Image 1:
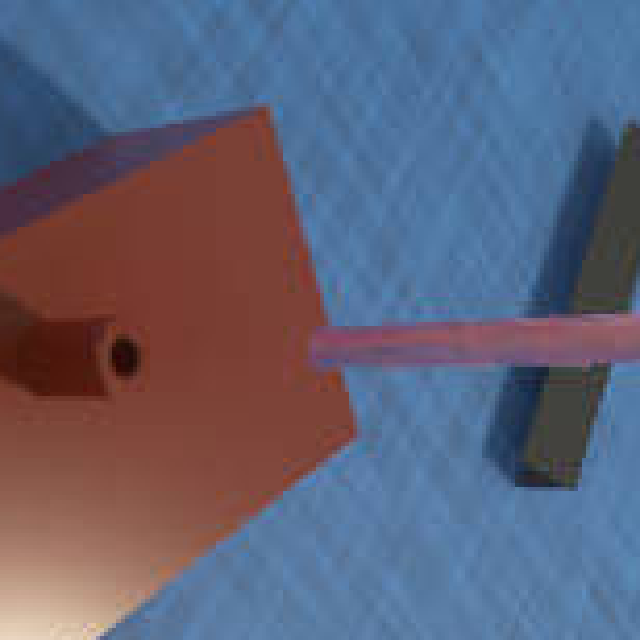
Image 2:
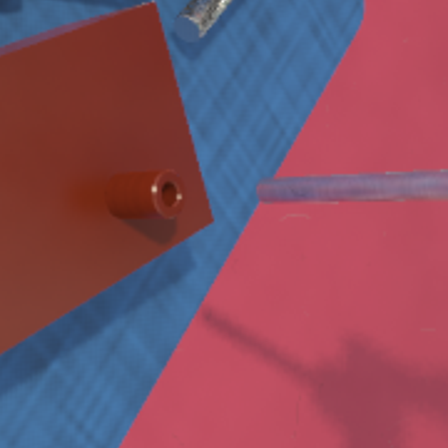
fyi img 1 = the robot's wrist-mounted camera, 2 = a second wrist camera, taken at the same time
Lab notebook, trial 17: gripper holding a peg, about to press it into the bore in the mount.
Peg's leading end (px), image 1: (315, 349)
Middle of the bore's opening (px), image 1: (126, 356)
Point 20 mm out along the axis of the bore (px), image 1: (282, 351)
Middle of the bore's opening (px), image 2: (170, 194)
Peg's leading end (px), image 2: (261, 190)
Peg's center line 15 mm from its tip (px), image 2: (346, 188)
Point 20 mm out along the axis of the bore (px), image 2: (264, 190)
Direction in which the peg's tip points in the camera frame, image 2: [-0.62, 0.02, 0.78]
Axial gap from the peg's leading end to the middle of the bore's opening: 21.6 mm
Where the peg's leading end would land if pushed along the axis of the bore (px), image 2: (159, 194)
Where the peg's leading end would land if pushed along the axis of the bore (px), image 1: (146, 354)
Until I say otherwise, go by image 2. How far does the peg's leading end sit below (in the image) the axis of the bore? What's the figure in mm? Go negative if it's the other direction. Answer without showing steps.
0.0
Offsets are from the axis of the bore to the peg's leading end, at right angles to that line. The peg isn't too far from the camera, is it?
No, it isn't.
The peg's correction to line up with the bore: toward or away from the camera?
Away
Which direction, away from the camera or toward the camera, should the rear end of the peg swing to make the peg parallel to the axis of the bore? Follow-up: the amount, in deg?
0 deg
